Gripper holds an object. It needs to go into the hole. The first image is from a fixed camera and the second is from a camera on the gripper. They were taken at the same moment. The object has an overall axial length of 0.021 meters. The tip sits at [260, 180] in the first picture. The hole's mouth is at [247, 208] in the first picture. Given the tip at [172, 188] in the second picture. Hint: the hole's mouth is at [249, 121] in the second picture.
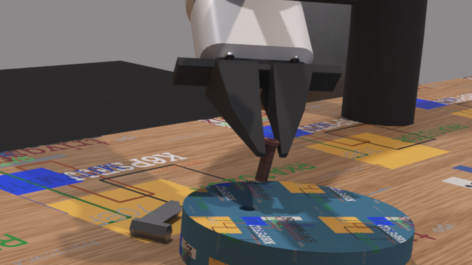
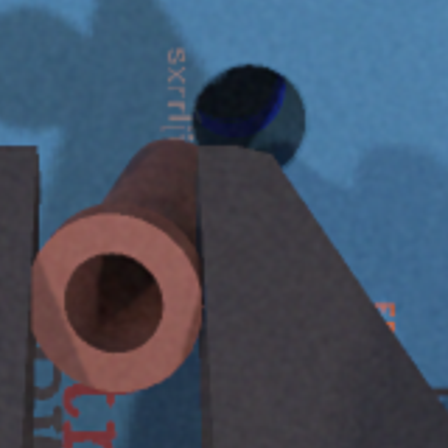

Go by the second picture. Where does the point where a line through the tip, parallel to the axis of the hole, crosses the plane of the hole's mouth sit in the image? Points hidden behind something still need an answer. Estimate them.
[164, 138]

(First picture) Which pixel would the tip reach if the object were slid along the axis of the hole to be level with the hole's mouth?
[258, 207]

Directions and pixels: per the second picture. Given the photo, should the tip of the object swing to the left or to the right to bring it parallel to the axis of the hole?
Left

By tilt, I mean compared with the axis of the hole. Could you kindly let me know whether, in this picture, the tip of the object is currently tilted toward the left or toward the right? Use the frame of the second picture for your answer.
The tip is tilted toward the right.

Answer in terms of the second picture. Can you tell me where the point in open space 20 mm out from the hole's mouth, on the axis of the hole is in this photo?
[282, 196]

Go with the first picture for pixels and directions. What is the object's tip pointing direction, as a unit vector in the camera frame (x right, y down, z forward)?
[-0.25, 0.96, 0.16]

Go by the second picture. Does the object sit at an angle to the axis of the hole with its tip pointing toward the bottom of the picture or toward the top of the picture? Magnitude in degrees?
Up, 0.1°

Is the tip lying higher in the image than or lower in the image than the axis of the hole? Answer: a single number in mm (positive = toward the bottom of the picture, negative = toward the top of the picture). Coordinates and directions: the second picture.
1

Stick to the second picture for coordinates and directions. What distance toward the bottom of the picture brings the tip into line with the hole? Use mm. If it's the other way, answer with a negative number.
-1

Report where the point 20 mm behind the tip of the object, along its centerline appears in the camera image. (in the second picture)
[115, 298]

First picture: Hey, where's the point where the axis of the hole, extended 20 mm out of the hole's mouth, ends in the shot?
[251, 168]

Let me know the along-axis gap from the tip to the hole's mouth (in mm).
14 mm

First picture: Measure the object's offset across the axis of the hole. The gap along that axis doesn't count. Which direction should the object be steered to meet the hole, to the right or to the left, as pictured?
It should be steered to the left.

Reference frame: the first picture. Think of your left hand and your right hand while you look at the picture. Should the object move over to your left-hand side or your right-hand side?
It should move over to the left-hand side.
